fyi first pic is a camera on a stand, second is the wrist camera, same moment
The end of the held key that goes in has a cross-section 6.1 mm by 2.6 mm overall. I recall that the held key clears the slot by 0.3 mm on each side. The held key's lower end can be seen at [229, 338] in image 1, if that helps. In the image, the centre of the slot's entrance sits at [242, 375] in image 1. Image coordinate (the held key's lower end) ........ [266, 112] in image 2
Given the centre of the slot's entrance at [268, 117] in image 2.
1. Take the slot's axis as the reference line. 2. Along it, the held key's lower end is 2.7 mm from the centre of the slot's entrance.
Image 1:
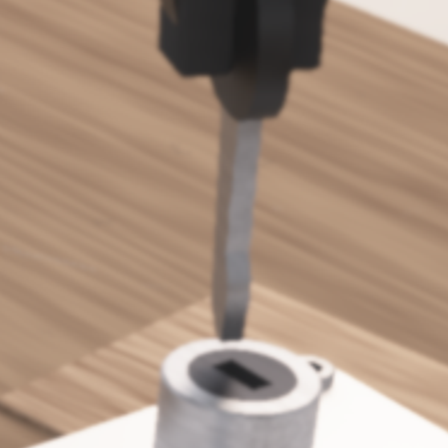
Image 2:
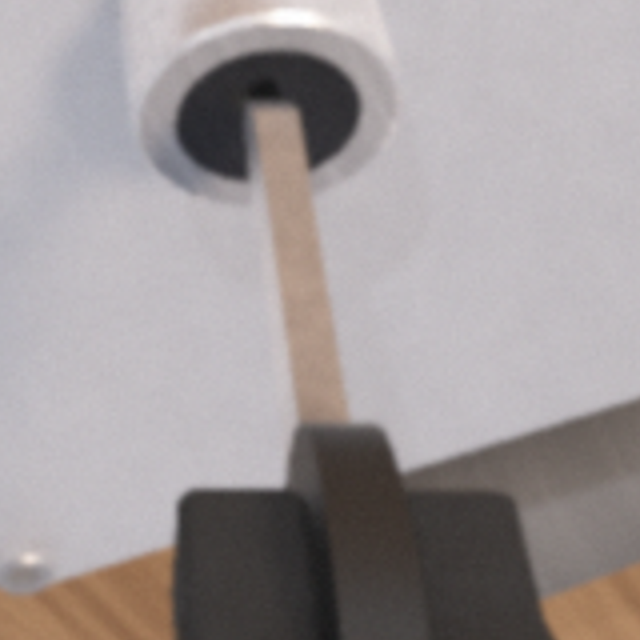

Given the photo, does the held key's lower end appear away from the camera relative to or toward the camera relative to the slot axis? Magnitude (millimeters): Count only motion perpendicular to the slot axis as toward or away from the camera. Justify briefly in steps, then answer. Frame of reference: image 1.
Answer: Image 1: tip at [229, 338], slot at [242, 375]
Image 2: tip at [266, 112], slot at [268, 117]
Let g be the gap along the axis, d the offset away from image 1's camera, and s the offset to the right in image 1
s ≈ -1.9 mm
In image 1 it looks 3.7 mm out along the axis: 0.89 g + 0.46 d = 3.7
In image 2 it looks -0.3 mm out along the axis: 0.73 g - 0.57 d + 0.38 s = -0.3
Solving: g = 2.7 mm, d = 2.8 mm
Answer: away, 2.8 mm
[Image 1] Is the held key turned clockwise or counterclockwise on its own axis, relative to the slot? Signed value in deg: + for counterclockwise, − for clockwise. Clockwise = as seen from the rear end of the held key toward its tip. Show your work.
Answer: Across its tip, its midline runs from [217, 339] to [241, 337]
Matched to the slot, that would run from [220, 341] to [238, 335]
So it's rolled about 26° clockwise
Answer: -26
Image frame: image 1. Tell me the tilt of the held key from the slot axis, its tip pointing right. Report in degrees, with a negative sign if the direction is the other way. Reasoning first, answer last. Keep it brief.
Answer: Tip at [229, 338]
30 mm back along its center line: [243, 77]
If it were straight, that would be at [262, 80]
The difference has a component of 19.1 px left
At about 9.67 px/mm, that's 19.1 / 9.67 = 2.0 mm
Its rear end leans asin(2.0 / 30) = 4° that way, so its tip points right
Answer: 4
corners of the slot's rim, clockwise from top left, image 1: [210, 366], [231, 359], [274, 384], [253, 391]
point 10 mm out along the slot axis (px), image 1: [253, 291]
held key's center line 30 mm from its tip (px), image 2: [331, 542]
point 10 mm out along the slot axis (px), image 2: [294, 238]
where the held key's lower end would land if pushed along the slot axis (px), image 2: [259, 81]
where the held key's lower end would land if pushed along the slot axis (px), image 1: [226, 361]
